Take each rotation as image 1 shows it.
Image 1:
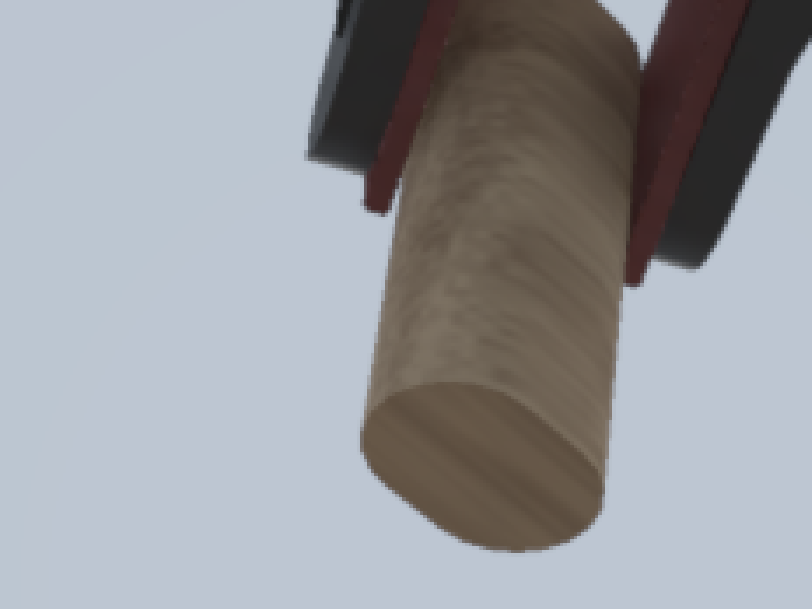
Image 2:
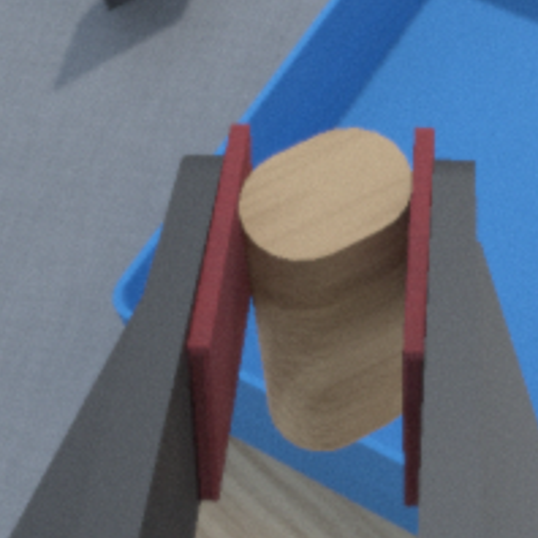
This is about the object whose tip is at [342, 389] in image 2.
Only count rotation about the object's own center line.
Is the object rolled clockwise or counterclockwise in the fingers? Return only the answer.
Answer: clockwise
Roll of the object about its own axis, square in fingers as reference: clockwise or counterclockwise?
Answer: clockwise
